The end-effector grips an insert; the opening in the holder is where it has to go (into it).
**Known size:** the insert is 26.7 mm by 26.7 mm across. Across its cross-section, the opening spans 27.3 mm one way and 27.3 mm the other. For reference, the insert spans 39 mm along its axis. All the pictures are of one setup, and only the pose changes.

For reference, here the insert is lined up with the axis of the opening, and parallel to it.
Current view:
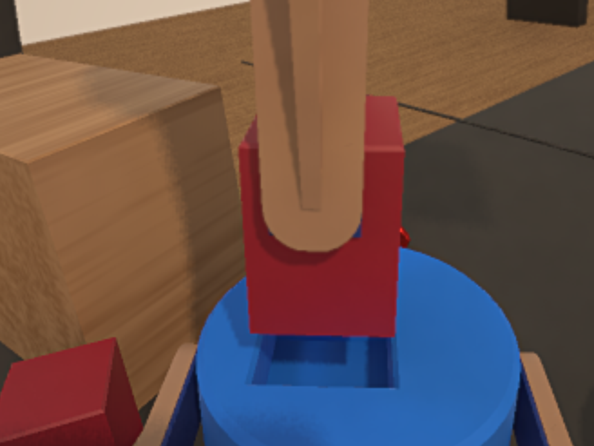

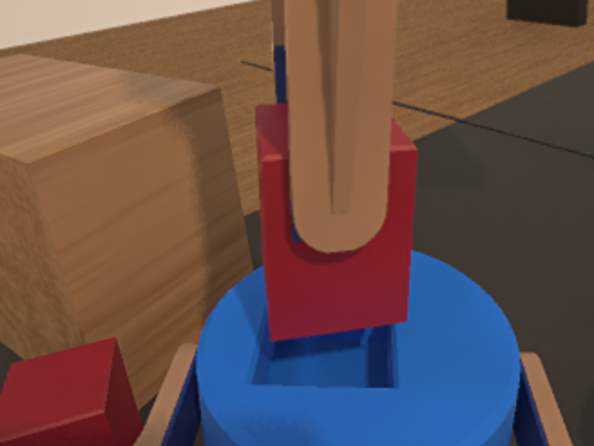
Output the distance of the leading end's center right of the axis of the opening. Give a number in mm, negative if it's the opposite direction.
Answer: 0.4
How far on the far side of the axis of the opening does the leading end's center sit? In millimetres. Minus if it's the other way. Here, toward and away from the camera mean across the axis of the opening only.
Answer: 3.8
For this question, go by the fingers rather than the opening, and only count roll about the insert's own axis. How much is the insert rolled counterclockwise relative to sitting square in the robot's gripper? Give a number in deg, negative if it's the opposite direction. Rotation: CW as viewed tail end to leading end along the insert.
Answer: 0
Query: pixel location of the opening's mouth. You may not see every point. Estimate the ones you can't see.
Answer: (327, 331)
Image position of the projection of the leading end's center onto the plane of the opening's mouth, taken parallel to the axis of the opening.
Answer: (329, 318)

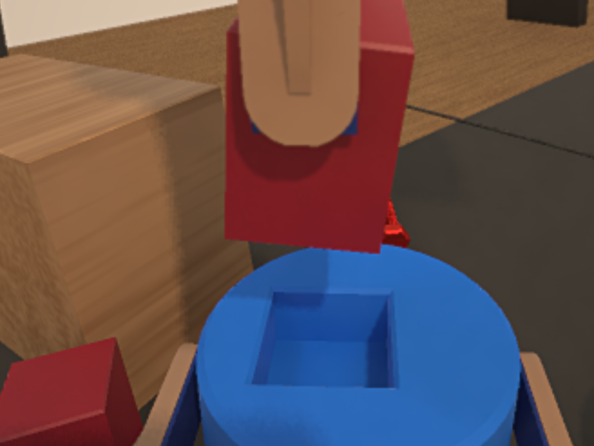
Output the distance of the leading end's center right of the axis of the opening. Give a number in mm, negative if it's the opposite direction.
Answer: -3.4
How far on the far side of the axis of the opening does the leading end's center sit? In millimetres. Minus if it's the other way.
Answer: 0.3
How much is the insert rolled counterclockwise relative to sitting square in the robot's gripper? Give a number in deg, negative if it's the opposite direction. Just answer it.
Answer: 0
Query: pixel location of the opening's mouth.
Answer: (327, 331)
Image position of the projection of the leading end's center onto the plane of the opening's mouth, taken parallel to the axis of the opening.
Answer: (311, 330)

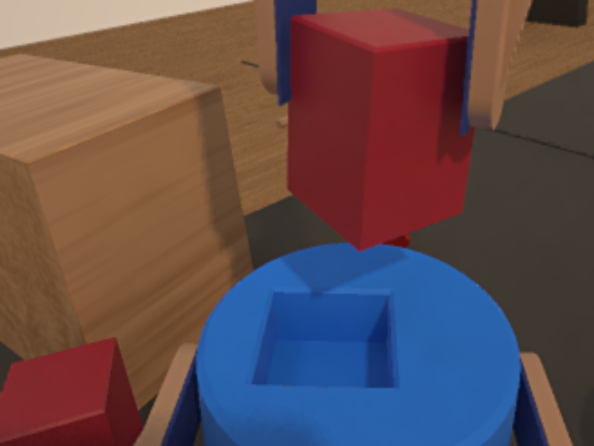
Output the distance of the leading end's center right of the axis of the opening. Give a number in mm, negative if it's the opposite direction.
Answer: 9.2
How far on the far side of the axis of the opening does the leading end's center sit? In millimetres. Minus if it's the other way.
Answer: 9.6
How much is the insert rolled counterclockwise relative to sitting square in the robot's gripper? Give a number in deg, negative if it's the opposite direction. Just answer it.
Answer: -31
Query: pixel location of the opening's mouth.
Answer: (327, 331)
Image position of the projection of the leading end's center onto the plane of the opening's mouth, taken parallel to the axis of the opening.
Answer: (369, 301)

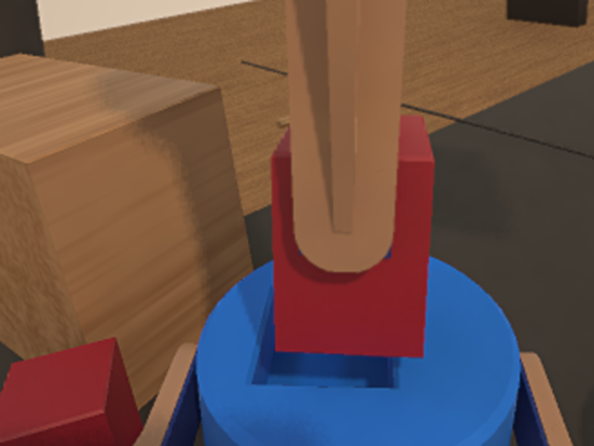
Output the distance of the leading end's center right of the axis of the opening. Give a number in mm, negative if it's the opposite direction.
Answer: 5.3
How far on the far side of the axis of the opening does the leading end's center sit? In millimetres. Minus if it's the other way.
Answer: -3.0
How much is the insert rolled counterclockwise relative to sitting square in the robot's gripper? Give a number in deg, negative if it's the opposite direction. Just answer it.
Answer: -1
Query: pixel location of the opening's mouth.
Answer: (327, 331)
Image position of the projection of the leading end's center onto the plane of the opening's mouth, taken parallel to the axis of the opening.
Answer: (352, 341)

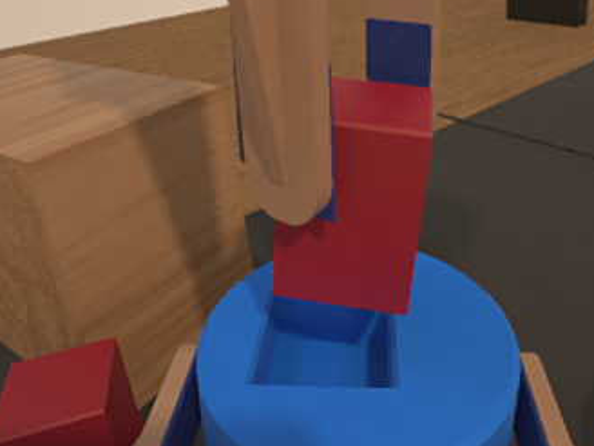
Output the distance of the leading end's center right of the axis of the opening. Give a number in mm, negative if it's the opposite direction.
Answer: 4.5
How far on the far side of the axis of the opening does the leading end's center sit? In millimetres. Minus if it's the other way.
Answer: 6.7
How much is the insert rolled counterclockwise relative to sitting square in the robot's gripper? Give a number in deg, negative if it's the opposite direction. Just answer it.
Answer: 26
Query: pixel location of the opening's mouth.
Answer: (327, 331)
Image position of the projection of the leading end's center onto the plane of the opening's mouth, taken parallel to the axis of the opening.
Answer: (348, 309)

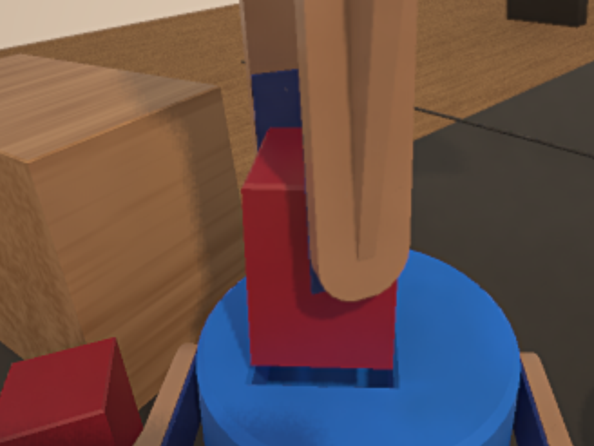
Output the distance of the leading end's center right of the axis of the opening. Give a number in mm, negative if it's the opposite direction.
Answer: -0.2
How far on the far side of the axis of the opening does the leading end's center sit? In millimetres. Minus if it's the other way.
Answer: 0.0
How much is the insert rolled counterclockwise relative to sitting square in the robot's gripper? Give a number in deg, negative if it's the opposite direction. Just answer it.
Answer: -24
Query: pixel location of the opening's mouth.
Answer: (327, 331)
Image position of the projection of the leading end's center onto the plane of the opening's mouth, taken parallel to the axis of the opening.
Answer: (326, 331)

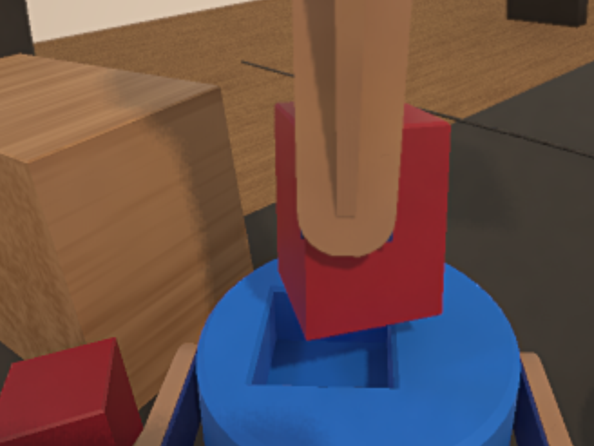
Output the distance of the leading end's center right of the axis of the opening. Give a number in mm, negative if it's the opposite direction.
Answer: 5.6
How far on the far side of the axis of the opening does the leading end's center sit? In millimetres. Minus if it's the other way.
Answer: -0.2
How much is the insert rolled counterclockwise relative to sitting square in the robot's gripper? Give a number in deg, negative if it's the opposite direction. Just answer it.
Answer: 20
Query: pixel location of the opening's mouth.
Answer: (327, 331)
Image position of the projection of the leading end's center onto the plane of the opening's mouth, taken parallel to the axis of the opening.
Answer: (353, 331)
